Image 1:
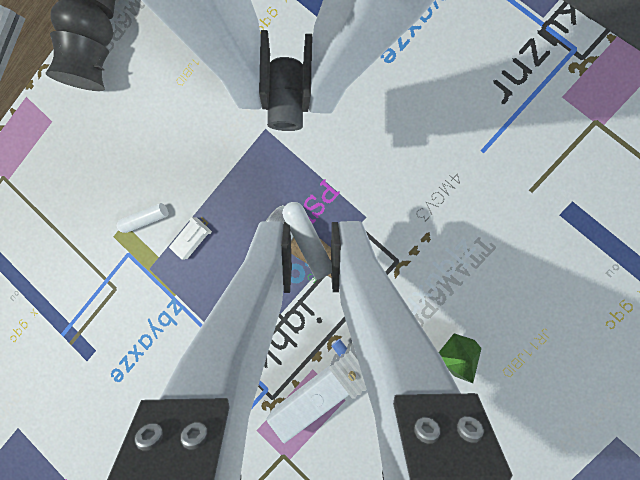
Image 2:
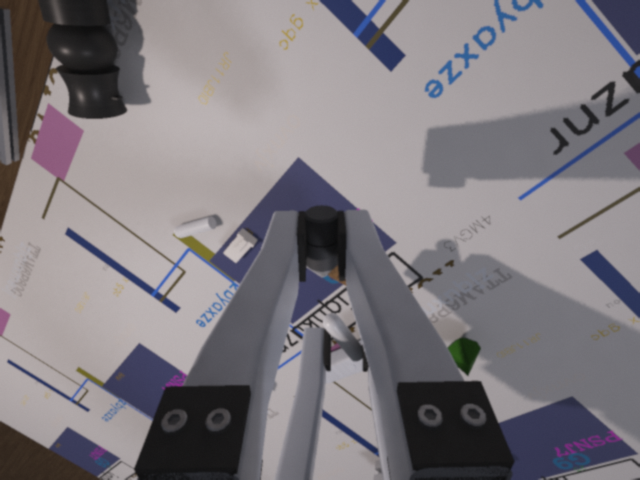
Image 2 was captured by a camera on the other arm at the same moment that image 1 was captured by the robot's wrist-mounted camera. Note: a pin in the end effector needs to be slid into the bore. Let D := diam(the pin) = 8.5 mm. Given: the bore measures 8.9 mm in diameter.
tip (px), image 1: (288,203)
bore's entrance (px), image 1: (285,126)
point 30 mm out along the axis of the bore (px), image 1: (282,204)
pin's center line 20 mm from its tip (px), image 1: (312,249)
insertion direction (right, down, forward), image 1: [0.03, -1.00, 0.00]
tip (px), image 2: (327,316)
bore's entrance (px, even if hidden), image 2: (322,262)
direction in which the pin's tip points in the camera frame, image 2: [-0.49, -0.71, -0.51]
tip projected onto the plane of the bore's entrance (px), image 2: (327,264)
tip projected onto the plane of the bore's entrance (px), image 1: (290,125)
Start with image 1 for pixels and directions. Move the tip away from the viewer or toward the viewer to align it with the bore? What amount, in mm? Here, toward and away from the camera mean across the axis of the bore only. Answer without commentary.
2.0 mm away
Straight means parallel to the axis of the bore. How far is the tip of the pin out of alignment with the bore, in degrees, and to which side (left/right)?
29 degrees, left
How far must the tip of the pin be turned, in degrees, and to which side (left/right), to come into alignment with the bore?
29 degrees, right
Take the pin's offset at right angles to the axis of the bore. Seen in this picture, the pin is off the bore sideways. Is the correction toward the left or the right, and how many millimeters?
Toward the left, 2.2 mm
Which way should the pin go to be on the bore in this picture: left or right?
left
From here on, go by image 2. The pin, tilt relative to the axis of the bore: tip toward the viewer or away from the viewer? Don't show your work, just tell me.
toward
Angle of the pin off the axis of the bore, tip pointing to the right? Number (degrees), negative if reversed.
-29
